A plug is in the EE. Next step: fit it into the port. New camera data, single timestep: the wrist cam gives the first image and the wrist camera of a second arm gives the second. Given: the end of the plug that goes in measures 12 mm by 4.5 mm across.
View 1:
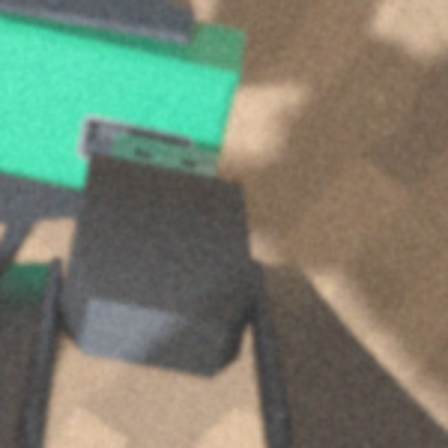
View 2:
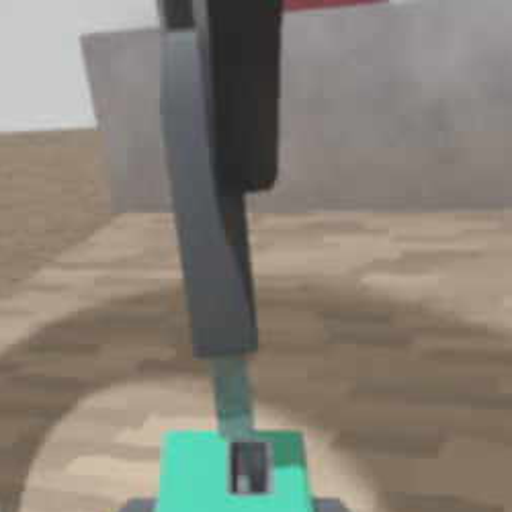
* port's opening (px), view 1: [134, 147]
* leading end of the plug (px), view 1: [162, 160]
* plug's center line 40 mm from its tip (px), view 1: [154, 312]
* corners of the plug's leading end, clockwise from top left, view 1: [115, 131], [216, 152], [208, 188], [107, 167]
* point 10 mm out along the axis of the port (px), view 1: [125, 184]
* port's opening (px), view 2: [249, 466]
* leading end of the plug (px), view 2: [236, 417]
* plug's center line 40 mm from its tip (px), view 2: [198, 85]
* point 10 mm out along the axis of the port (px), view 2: [250, 398]
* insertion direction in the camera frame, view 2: [0.00, 0.83, 0.55]
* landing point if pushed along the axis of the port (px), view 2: [236, 452]
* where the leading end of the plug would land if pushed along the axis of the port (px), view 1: [166, 141]
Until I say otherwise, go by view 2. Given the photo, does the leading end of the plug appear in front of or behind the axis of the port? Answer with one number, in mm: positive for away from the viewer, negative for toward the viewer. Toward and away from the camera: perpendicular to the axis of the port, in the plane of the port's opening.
3.5
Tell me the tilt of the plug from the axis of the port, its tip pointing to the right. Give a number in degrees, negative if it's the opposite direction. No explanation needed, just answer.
6
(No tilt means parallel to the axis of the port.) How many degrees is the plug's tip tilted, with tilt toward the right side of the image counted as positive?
6°
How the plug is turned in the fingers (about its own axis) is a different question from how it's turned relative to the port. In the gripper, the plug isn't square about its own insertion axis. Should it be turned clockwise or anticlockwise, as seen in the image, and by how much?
anticlockwise, 11°
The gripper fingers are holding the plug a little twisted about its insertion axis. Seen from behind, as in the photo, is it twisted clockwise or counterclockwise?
Clockwise
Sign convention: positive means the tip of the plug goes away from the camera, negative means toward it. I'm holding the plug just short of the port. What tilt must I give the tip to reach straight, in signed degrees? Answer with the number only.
3
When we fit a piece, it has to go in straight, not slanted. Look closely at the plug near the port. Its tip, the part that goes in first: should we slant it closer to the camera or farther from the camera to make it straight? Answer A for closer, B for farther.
B
